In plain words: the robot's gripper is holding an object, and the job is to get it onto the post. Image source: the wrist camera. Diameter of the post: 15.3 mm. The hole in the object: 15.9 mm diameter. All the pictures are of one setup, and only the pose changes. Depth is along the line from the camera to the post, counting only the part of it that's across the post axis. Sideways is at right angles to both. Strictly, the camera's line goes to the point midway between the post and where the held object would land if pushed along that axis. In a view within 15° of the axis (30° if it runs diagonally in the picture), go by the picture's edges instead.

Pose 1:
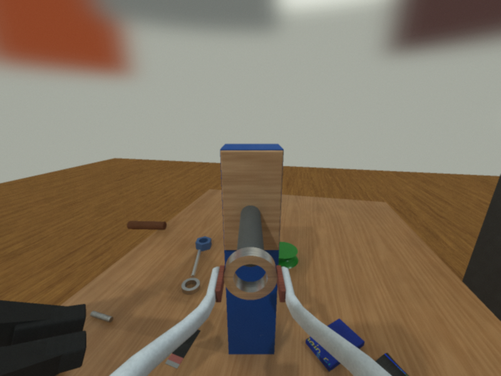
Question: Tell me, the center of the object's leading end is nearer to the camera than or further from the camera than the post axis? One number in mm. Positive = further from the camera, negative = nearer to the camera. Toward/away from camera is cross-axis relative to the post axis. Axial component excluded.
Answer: 0.0

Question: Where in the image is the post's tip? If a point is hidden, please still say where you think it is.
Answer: x=250, y=257

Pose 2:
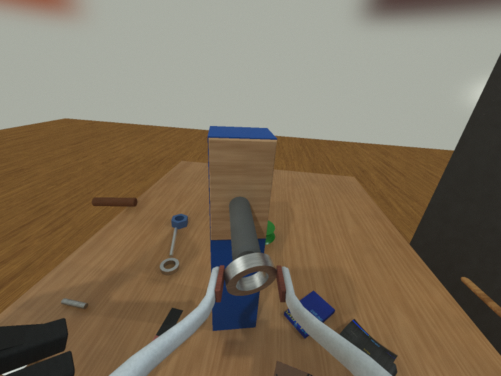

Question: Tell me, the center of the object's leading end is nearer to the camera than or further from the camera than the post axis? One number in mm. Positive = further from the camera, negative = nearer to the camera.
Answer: -0.1

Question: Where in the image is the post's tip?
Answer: x=247, y=259

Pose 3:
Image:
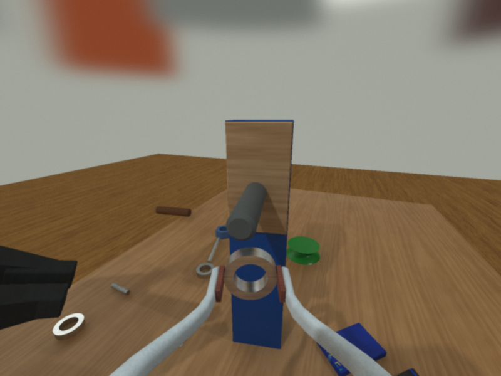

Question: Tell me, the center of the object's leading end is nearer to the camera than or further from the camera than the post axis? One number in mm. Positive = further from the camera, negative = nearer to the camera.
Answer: 17.5

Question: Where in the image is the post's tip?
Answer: x=240, y=228

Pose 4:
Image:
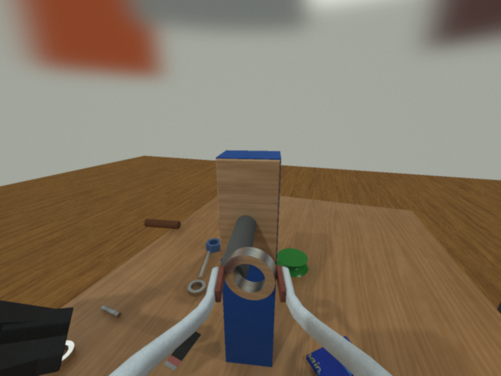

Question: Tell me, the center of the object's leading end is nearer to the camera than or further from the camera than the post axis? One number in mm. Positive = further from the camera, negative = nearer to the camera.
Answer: -7.0

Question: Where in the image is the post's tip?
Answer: x=232, y=273

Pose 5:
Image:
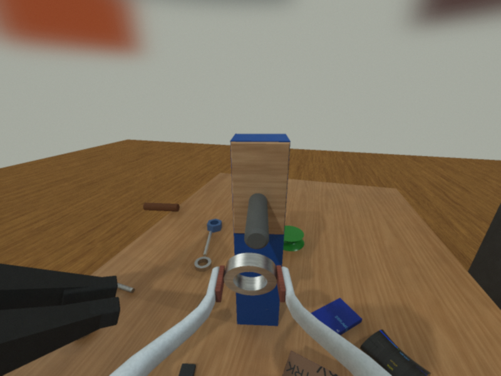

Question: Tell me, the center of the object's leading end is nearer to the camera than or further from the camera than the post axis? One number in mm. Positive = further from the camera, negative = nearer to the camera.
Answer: -2.0

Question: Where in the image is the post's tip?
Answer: x=256, y=240

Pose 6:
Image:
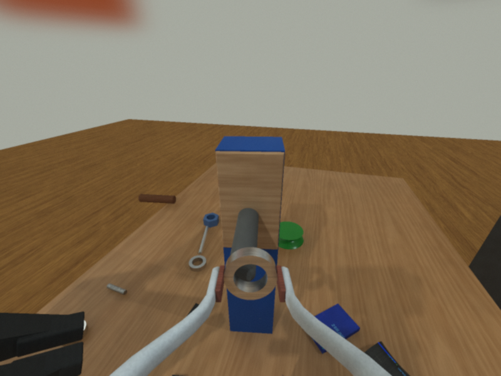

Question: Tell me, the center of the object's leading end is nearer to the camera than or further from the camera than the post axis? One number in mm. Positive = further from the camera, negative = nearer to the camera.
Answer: -8.8

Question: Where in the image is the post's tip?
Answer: x=240, y=276

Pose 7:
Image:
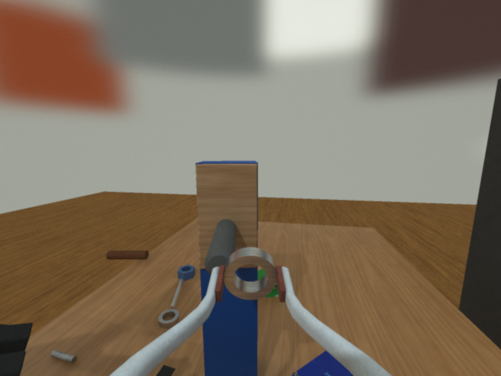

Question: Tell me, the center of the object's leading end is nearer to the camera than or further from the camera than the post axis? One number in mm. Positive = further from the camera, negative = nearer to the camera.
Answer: -1.4

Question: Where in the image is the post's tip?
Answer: x=219, y=265

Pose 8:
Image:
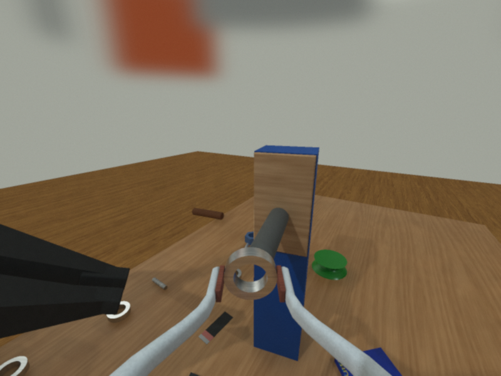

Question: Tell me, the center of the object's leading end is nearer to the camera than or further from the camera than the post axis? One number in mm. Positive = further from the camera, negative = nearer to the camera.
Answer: -2.7

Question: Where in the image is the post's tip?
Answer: x=259, y=257
